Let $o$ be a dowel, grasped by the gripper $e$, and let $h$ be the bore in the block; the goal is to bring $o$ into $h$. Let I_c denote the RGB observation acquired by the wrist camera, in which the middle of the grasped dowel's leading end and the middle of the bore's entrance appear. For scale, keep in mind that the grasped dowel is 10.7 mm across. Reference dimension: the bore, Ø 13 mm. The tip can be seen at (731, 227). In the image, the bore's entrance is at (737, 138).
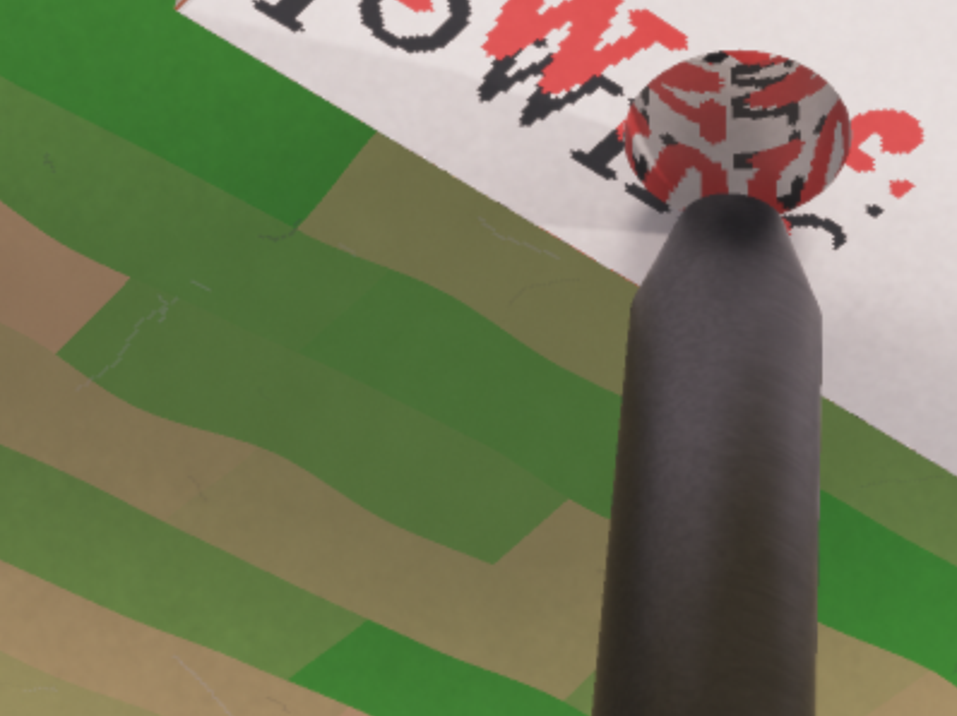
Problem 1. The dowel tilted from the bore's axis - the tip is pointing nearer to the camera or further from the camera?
nearer
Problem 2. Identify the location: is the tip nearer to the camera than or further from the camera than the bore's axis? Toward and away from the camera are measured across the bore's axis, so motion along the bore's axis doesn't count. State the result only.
further
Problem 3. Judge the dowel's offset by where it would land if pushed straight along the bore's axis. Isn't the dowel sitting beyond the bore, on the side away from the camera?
Yes
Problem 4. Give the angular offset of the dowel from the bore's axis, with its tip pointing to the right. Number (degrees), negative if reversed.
4
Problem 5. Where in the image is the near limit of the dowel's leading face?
(729, 193)
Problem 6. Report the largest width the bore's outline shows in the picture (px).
229 px
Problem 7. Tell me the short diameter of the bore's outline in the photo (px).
170 px
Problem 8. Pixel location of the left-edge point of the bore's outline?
(623, 141)
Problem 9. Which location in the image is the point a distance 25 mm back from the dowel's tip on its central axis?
(708, 632)
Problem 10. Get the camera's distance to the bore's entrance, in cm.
12.9 cm
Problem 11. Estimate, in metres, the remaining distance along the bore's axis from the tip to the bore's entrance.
0.0015 m
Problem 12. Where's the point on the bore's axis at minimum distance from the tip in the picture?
(738, 156)
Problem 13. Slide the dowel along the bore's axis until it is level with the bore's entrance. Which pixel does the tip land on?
(730, 208)
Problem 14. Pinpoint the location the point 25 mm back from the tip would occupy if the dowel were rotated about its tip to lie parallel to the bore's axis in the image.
(742, 595)
